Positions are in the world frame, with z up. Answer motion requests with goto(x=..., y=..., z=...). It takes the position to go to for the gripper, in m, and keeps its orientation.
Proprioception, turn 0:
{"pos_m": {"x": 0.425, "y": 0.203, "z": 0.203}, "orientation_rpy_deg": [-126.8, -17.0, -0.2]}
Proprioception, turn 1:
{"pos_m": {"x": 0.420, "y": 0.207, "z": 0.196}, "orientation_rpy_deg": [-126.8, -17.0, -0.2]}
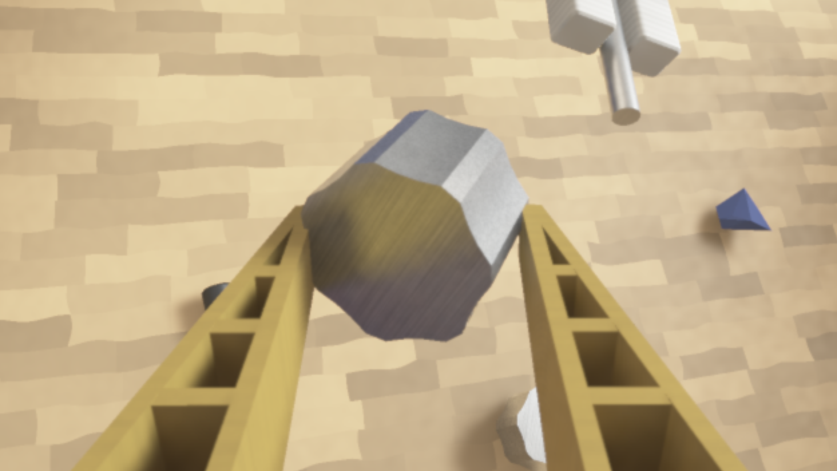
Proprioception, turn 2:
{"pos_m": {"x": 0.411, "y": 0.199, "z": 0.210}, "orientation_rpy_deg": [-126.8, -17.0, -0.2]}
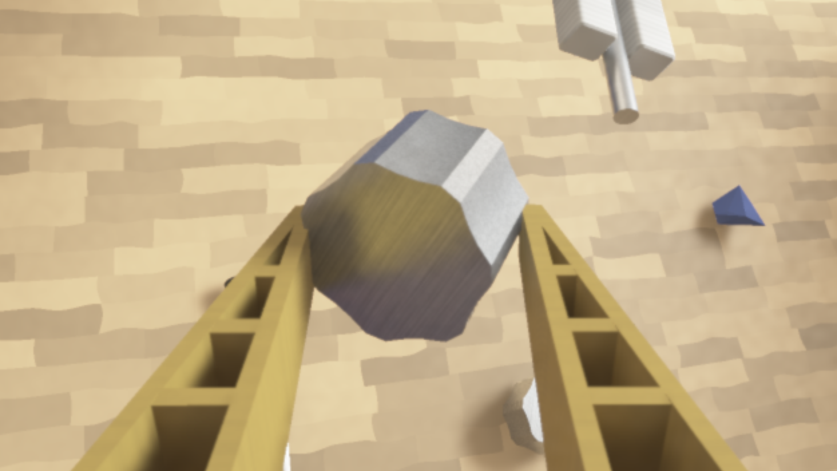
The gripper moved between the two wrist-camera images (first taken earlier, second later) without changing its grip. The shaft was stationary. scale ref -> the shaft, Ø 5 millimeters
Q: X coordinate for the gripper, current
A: 0.411 m

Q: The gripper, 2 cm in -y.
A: goto(x=0.411, y=0.179, z=0.210)

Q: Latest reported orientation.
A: [-126.8, -17.0, -0.2]
